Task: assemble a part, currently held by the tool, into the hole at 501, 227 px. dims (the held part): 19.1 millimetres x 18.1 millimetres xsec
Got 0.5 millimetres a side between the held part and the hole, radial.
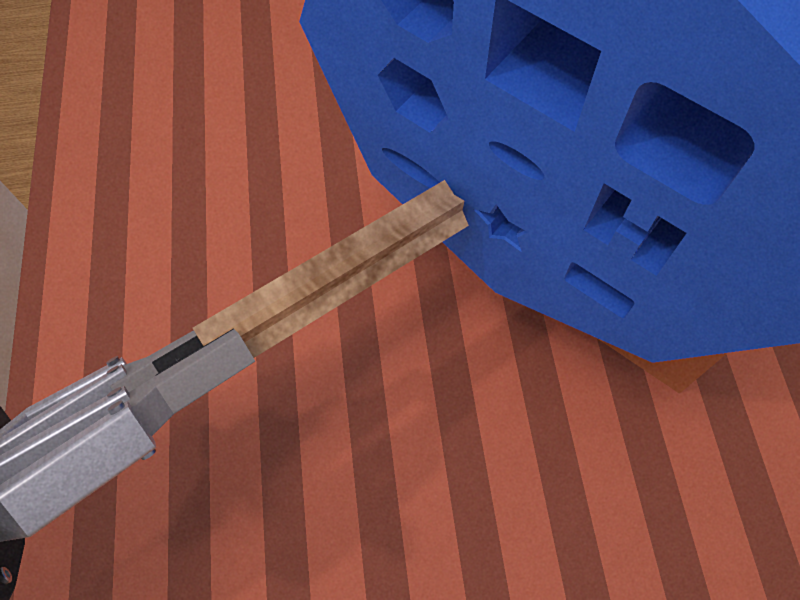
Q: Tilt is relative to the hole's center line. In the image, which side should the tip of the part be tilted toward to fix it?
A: Left
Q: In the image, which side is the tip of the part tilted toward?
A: Right
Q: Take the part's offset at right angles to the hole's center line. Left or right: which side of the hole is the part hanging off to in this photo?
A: left
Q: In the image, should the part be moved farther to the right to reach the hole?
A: Yes
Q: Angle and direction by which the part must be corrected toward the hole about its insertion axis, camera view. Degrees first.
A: 21° clockwise
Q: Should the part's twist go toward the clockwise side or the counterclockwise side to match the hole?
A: clockwise
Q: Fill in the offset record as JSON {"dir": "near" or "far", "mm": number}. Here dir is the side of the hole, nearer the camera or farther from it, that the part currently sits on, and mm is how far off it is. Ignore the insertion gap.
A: {"dir": "far", "mm": 5.3}
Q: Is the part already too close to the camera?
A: No
